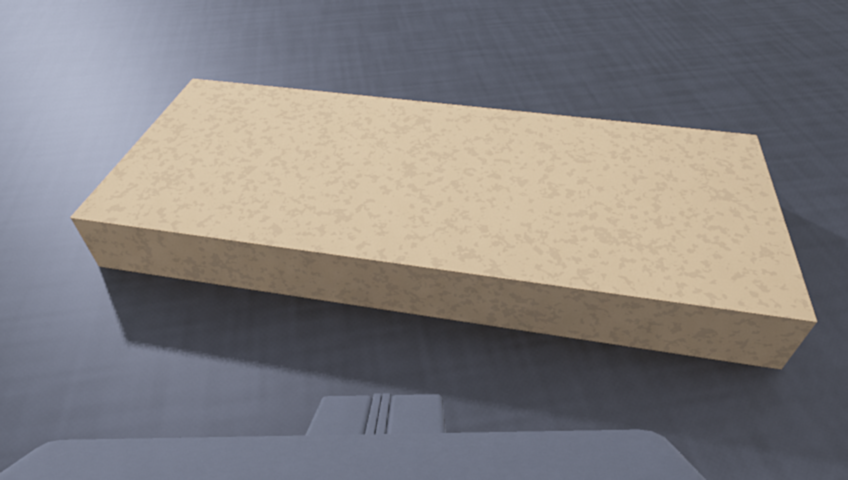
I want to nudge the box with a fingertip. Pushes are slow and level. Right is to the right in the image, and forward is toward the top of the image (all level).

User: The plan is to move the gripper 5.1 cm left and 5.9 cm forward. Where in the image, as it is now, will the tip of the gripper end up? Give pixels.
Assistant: [227, 240]

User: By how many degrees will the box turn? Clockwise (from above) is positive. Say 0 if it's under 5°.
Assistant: 9
